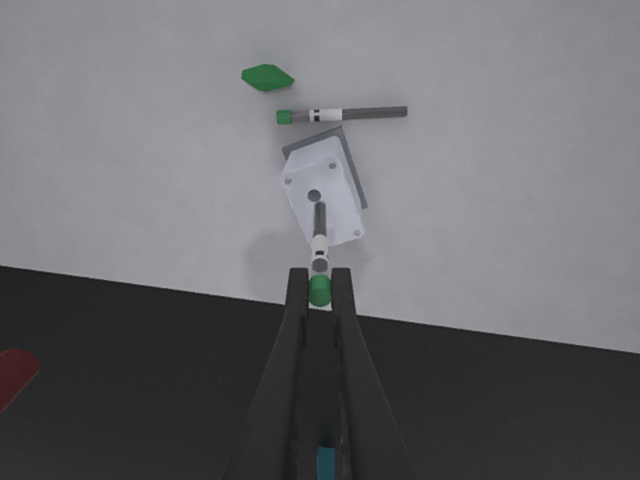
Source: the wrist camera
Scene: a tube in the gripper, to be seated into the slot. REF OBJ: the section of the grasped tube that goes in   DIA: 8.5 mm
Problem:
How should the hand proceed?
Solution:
Tilt the tube's tail end 3° left, pivoting on its leading end. Move the tube 0.0049 m left and 0.0058 m toward the camera. Then slide it straight in.
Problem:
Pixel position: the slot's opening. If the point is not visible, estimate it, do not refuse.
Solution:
(314, 195)
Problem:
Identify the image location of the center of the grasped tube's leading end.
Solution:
(319, 206)
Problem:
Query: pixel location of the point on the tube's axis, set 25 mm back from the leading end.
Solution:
(319, 222)
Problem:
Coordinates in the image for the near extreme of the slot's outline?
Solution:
(315, 189)
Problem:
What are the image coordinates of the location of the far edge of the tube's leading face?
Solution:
(319, 211)
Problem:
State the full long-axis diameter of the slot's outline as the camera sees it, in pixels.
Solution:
14
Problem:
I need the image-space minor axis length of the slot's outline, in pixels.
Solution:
13
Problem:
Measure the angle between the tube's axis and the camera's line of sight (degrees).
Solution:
24
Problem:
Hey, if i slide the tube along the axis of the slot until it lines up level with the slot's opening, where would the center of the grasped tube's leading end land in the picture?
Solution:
(320, 204)
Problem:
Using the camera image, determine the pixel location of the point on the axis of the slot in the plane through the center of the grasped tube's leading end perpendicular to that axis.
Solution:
(313, 197)
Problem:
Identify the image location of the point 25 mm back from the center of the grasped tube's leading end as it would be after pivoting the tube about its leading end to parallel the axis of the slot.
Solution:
(318, 222)
